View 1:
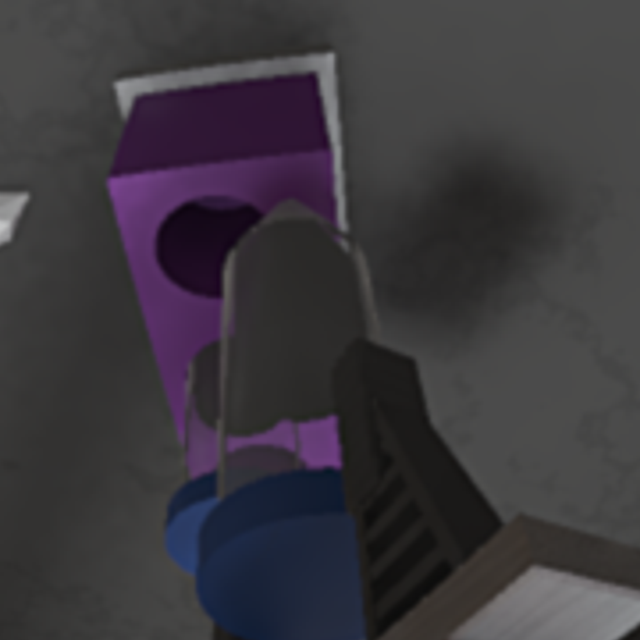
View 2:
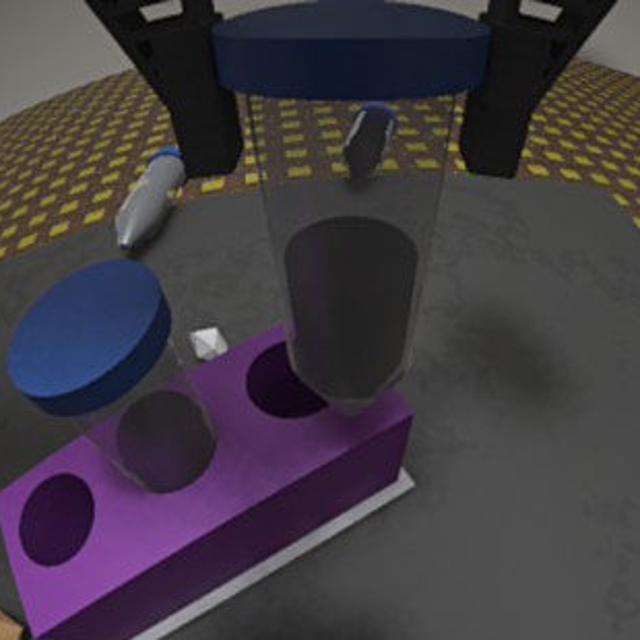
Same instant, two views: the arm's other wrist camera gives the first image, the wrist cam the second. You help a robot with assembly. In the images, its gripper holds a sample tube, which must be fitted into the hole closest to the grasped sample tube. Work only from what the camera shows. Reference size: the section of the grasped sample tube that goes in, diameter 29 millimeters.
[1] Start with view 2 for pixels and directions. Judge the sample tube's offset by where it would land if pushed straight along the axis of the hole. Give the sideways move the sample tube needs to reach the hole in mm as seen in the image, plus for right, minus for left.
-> -15.5 mm
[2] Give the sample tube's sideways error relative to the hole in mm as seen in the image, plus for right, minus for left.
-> +15.5 mm
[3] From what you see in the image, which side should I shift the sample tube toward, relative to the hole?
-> The left
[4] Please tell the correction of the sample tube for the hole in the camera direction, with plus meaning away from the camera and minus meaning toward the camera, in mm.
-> +13.0 mm
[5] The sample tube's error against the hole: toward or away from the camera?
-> Toward
